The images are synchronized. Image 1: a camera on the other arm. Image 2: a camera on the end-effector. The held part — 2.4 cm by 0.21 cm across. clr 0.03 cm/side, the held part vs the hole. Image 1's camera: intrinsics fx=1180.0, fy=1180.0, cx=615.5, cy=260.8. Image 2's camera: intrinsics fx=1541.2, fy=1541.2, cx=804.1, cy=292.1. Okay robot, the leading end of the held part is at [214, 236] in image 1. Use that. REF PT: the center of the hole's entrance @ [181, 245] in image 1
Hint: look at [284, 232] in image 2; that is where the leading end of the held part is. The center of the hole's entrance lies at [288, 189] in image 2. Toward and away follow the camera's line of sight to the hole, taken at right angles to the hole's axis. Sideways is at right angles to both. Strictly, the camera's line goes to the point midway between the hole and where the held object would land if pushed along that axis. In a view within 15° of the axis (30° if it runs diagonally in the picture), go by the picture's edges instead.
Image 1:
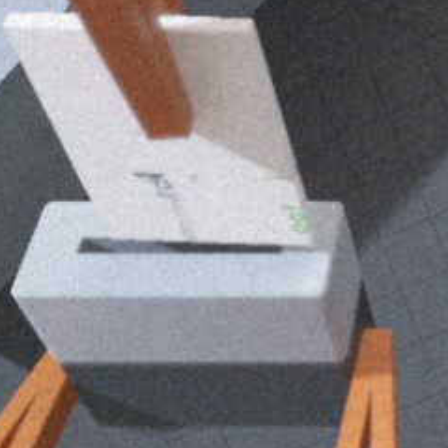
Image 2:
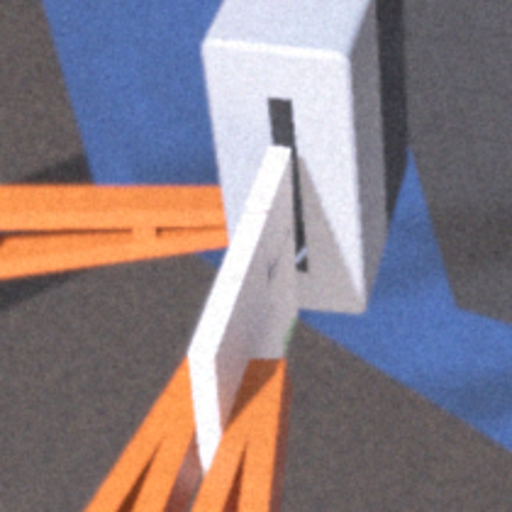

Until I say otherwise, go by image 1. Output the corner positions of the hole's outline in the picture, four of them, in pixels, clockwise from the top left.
[81, 236], [285, 236], [281, 253], [75, 253]
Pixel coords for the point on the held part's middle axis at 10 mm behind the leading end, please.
[190, 177]
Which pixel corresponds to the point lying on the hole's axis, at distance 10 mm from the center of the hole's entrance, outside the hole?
[155, 188]
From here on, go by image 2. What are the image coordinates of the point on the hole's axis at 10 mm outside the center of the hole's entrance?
[266, 247]
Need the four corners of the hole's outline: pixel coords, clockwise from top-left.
[266, 96], [292, 99], [309, 273], [285, 270]
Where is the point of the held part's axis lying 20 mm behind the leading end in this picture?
[240, 357]
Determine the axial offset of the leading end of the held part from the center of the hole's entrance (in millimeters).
2.1
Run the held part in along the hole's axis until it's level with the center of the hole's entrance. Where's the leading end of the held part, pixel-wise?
[289, 220]
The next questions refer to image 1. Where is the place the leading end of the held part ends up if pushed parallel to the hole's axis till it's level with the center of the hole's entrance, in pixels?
[218, 247]
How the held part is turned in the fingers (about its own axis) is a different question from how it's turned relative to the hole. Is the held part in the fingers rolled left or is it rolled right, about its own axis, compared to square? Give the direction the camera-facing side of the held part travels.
left
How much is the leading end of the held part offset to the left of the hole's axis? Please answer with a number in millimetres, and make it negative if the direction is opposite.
-3.8
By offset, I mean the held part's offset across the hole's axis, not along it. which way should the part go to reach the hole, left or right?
left
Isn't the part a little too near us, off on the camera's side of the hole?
Yes
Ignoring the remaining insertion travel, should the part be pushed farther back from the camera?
Yes.
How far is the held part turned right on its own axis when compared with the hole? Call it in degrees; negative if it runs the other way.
-3
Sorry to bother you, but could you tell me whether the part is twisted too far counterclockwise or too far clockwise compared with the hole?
Clockwise
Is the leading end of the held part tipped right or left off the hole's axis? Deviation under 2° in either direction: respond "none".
none
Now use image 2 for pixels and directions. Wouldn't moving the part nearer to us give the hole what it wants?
Yes
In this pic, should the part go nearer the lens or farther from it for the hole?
Nearer
